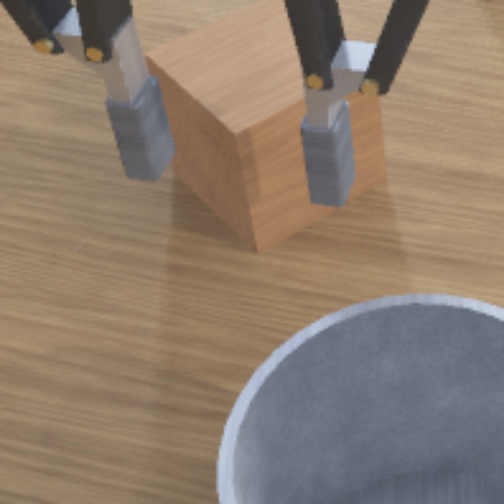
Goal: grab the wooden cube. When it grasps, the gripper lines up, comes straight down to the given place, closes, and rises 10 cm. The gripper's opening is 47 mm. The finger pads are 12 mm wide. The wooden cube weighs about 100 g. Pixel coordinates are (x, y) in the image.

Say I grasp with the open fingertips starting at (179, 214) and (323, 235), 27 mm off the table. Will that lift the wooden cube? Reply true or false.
false
